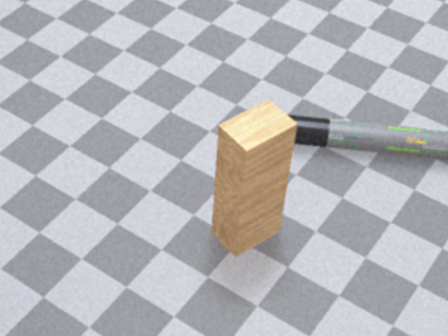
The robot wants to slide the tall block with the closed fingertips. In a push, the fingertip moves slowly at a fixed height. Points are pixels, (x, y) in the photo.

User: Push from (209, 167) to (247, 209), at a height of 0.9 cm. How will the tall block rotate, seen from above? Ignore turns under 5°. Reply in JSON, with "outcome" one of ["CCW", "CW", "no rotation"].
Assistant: {"outcome": "CW"}
